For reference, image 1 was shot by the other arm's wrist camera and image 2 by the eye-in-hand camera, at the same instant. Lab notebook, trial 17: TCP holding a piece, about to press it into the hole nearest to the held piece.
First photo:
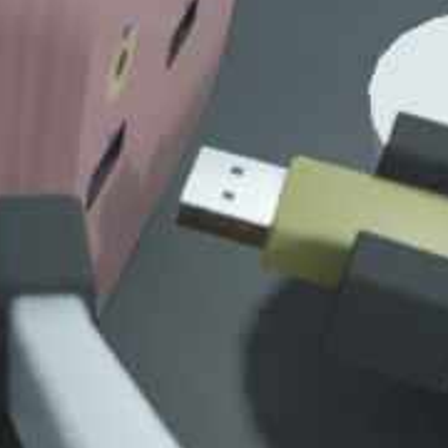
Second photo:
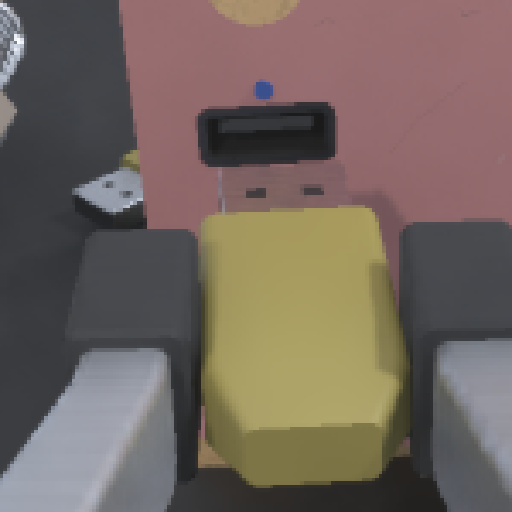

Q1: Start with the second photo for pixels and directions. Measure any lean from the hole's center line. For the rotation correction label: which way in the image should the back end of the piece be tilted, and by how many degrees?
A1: Left, 3°
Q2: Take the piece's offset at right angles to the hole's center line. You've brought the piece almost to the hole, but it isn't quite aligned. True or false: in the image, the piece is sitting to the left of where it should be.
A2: False
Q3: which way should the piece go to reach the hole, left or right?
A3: left
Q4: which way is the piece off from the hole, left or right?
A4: right
